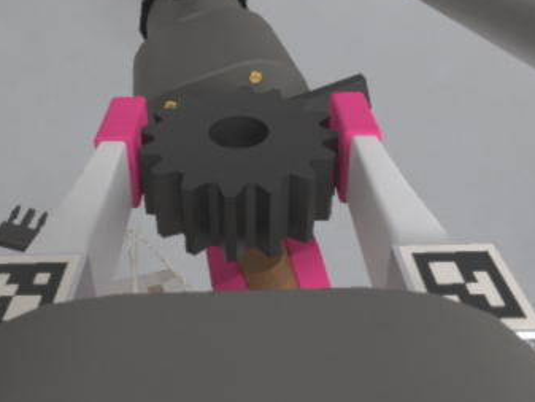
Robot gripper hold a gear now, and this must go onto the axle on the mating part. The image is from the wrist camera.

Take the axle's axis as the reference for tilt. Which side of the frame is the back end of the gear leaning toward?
Right

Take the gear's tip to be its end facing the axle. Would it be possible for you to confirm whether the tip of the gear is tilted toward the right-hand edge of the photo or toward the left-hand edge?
It is tilted toward the left-hand edge.

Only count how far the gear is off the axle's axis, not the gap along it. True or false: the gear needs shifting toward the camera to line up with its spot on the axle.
True

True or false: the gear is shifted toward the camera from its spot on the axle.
False

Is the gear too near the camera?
No
